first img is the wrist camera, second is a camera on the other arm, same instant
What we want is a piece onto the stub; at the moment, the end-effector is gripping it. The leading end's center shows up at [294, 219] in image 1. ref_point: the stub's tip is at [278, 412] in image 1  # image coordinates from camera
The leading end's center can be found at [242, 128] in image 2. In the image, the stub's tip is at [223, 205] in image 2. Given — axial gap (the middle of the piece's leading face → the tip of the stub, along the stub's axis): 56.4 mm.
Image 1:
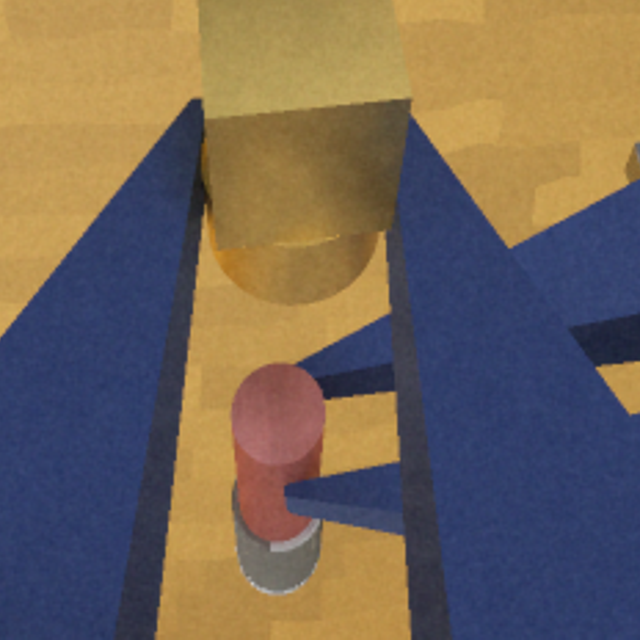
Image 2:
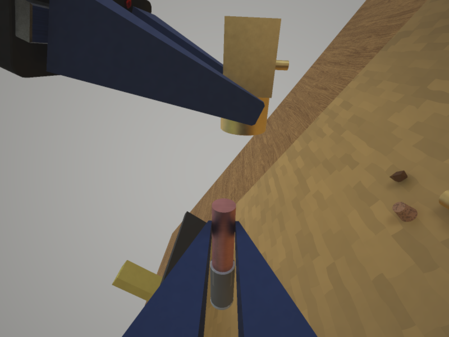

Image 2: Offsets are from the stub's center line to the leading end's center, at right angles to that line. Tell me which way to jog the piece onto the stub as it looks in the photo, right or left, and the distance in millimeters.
Left, 10 millimeters
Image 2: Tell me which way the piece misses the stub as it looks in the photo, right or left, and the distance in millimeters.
Right, 10 millimeters
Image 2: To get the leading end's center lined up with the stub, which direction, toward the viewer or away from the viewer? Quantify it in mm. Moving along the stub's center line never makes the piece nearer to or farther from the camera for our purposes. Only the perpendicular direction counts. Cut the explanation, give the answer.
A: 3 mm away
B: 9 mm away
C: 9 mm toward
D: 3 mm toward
A
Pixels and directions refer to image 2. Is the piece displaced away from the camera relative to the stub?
No
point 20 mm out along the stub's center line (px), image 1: [278, 374]
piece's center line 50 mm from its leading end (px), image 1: [297, 29]
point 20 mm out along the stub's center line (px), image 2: [224, 180]
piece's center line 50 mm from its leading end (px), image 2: [250, 27]
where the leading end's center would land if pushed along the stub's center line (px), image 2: [238, 208]
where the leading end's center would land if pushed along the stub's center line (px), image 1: [291, 351]
